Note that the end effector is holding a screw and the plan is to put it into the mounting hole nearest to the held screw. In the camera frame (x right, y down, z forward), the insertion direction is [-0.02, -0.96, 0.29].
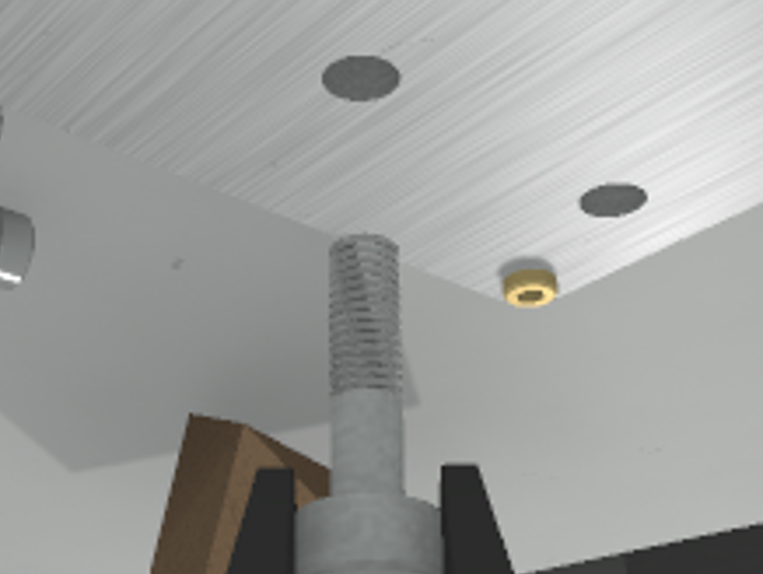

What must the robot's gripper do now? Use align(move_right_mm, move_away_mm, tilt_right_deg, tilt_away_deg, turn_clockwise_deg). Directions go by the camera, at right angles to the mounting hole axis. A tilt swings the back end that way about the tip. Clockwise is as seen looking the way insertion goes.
align(0.0, 0.0, 0, 0, 0)
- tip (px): (364, 249)
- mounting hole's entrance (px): (361, 78)
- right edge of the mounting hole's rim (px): (400, 78)
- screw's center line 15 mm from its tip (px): (366, 418)
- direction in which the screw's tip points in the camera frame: [-0.02, -0.95, 0.30]
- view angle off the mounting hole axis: 56°
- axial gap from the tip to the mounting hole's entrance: 16.3 mm
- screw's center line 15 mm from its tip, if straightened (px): (366, 419)
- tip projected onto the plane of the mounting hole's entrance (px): (361, 78)
